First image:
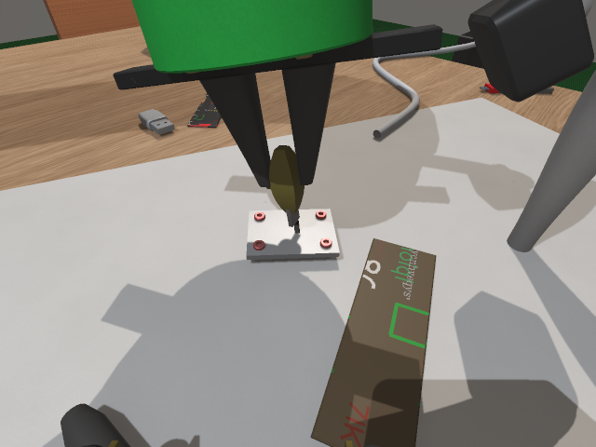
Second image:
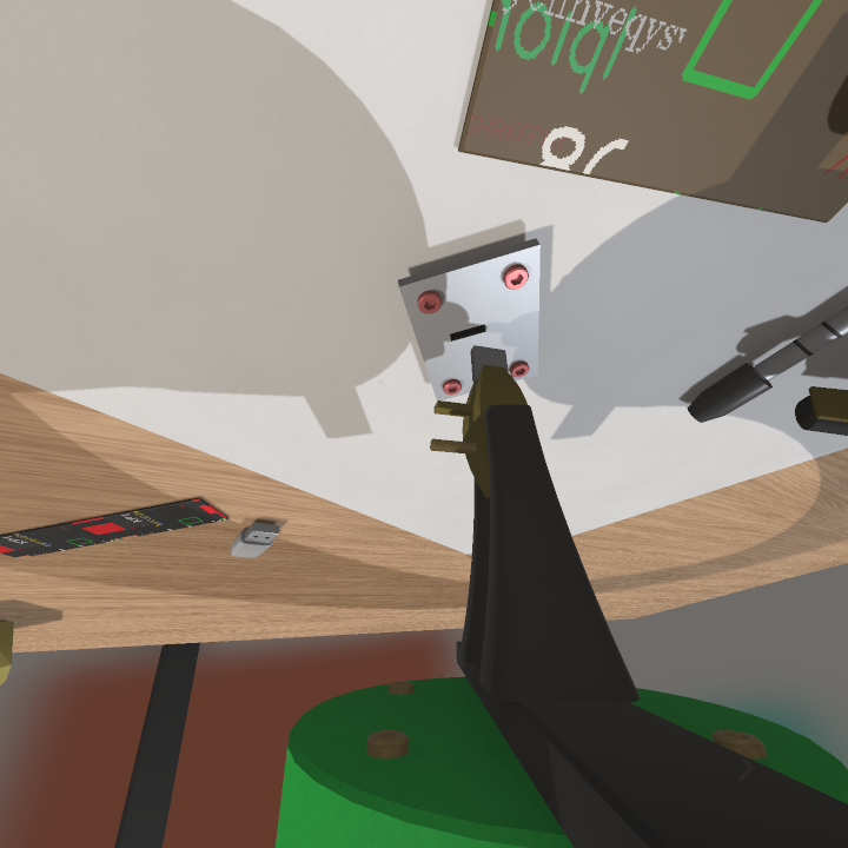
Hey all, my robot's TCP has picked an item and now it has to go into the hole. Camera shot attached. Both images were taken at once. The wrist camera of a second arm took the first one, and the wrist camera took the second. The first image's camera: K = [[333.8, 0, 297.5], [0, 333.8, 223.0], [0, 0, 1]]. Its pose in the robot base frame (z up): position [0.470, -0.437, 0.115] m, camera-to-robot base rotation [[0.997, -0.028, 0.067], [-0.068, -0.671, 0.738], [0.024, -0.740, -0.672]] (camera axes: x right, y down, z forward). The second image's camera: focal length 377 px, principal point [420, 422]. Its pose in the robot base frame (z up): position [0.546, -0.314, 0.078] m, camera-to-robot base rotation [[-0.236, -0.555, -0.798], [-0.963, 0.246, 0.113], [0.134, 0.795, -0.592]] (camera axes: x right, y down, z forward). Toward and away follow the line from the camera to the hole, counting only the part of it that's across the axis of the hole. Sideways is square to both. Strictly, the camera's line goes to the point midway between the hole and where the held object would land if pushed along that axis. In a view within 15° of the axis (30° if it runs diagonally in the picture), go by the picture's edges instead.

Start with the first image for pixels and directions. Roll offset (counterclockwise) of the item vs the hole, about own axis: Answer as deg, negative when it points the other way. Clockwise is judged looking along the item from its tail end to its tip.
-27
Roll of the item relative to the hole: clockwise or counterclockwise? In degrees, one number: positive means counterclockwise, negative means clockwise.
-27
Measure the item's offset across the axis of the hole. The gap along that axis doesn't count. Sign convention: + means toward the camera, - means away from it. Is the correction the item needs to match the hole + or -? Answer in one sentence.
The correction is -.
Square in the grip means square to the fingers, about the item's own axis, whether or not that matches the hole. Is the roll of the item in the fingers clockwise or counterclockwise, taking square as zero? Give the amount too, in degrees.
13° clockwise
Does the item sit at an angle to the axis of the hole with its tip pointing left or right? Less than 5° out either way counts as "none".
right
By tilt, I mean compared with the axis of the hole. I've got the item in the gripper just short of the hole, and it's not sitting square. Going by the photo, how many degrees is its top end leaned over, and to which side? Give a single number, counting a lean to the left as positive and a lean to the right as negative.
9°
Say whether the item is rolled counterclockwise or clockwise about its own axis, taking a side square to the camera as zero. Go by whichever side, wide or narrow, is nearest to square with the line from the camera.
clockwise
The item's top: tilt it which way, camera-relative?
Toward the camera.
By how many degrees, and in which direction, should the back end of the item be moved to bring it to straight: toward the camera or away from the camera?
9°, toward the camera
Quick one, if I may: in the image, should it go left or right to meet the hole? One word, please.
right
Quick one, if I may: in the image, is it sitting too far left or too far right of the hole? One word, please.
left
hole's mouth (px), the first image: [296, 226]
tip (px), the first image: [294, 222]
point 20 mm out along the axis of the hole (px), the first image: [297, 193]
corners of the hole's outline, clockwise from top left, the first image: [294, 220], [298, 220], [299, 232], [295, 232]
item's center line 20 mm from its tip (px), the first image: [287, 183]
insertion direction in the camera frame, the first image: [-0.02, 0.74, 0.67]
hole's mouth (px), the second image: [468, 332]
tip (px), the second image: [488, 349]
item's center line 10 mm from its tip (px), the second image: [491, 385]
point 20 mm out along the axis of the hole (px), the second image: [487, 392]
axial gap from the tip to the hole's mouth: 6 mm
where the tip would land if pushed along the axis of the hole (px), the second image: [482, 333]
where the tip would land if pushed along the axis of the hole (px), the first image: [294, 231]
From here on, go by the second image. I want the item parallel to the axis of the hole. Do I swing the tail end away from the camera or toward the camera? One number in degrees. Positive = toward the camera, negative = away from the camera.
8
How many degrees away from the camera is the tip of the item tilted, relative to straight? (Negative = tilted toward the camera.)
-8°
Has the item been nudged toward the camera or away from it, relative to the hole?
Away from it
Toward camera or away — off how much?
2 mm away from the camera.
